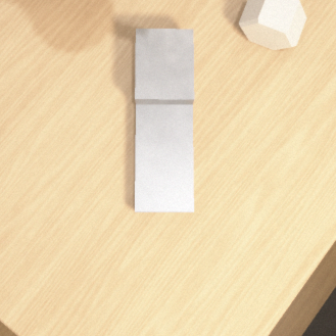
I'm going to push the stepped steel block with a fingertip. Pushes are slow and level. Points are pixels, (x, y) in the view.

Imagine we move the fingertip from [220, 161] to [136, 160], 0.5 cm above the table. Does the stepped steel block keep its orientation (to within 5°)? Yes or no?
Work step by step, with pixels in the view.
In the view, it goes mostly left.
The center of mass is at [164, 105].
The push's line passes below the center of mass.
Pushing left, below the center of mass, turns it clockwise.
Answer: No
